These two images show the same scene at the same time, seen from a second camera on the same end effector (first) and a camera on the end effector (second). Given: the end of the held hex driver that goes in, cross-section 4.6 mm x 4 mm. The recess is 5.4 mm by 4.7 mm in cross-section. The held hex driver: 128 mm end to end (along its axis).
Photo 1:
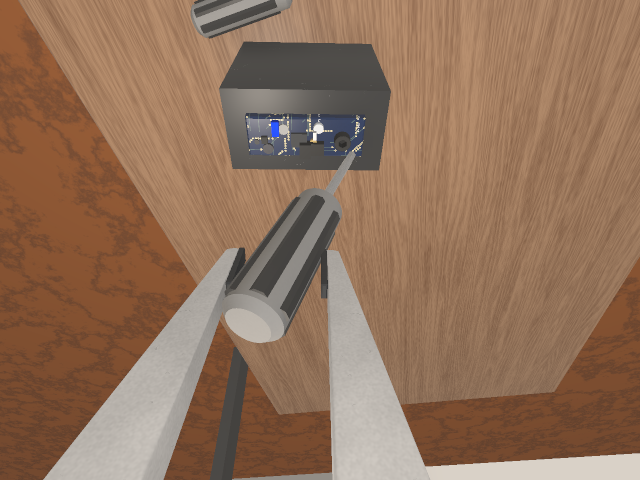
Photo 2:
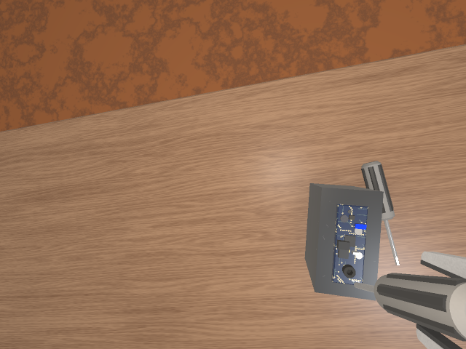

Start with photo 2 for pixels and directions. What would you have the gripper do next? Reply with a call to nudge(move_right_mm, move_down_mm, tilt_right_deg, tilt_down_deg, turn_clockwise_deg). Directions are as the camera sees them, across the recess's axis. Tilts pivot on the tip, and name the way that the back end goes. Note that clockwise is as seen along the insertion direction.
nudge(-1.2, -4.5, -5, 19, -18)
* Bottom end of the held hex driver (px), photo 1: (352,154)
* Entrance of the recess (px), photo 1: (342,144)
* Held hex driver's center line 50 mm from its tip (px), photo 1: (325,198)
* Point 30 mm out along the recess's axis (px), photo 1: (345,170)
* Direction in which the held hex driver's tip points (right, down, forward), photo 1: [0.32, -0.59, 0.74]
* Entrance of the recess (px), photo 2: (349,272)
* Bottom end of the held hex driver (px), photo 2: (356,285)
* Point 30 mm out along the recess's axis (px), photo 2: (360,287)
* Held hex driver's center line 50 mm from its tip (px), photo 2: (385,291)
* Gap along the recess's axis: 15 mm
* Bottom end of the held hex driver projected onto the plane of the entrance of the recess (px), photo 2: (351,277)
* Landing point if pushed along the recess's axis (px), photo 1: (350,142)
